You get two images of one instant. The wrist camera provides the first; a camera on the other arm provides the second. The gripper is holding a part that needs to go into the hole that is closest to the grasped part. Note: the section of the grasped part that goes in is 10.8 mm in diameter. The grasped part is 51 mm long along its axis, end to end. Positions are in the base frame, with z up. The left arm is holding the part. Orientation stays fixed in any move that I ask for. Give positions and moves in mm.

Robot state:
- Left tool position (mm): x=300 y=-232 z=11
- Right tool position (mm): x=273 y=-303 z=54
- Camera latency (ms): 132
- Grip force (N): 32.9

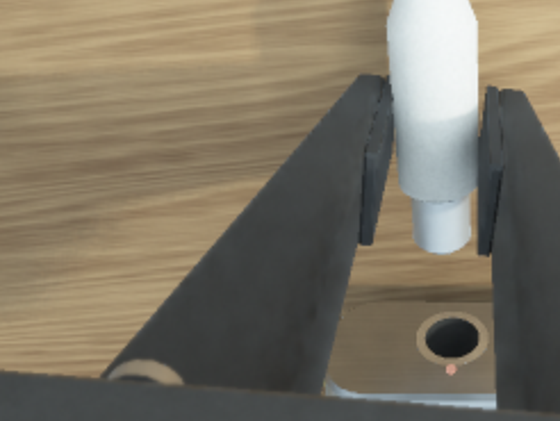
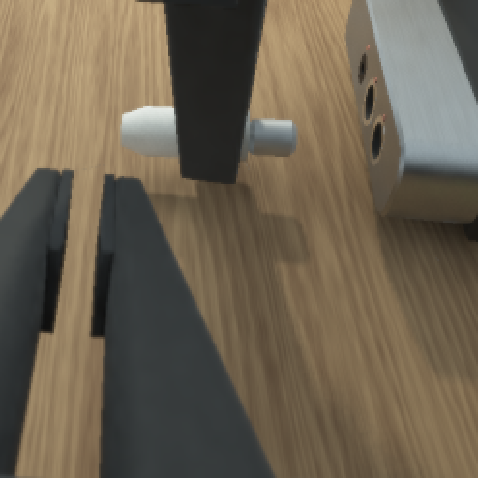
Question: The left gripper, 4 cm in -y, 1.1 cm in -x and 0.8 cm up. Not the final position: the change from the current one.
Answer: x=-11 y=-40 z=8
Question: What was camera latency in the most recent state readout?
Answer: 132 ms
